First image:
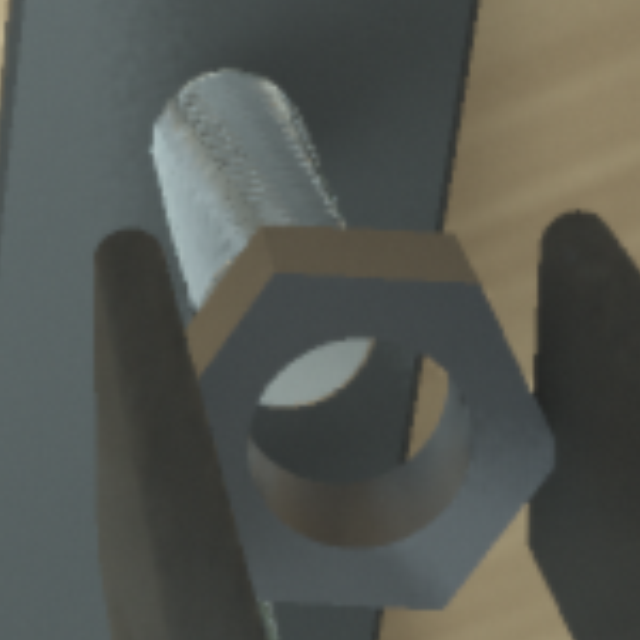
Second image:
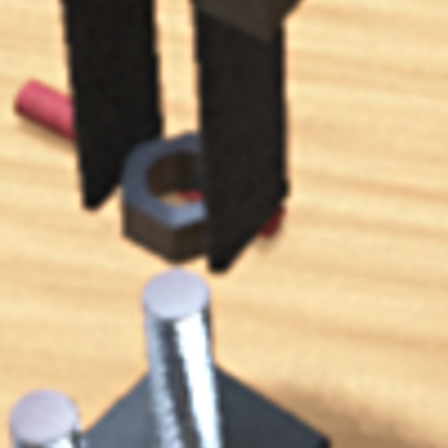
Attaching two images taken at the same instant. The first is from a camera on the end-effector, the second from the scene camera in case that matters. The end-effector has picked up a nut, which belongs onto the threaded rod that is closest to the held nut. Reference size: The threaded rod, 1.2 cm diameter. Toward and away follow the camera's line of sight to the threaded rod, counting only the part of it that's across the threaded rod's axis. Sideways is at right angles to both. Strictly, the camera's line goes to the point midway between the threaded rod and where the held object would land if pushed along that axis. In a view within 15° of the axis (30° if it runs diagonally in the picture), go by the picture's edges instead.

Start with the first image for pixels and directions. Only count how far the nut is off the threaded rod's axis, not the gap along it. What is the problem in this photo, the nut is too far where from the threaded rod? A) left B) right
B
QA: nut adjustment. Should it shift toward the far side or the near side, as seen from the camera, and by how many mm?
Far side, 2.0 mm
